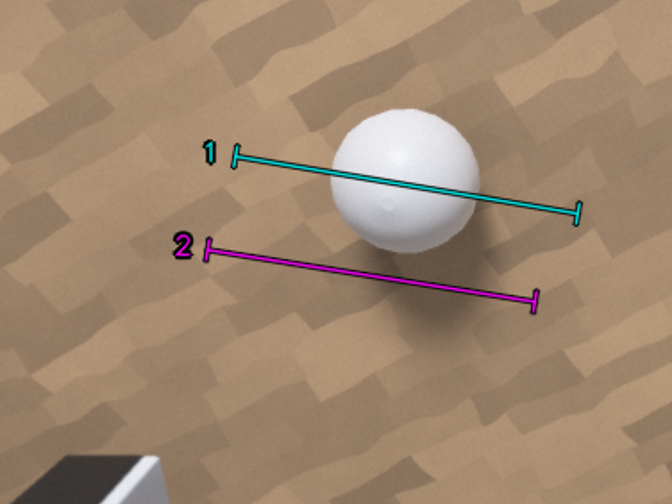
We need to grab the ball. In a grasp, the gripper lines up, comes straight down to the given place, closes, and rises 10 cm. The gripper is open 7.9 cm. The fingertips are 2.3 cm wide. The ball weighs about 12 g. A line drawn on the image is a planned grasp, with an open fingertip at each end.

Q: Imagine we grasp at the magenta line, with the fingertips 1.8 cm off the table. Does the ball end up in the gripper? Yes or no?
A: No
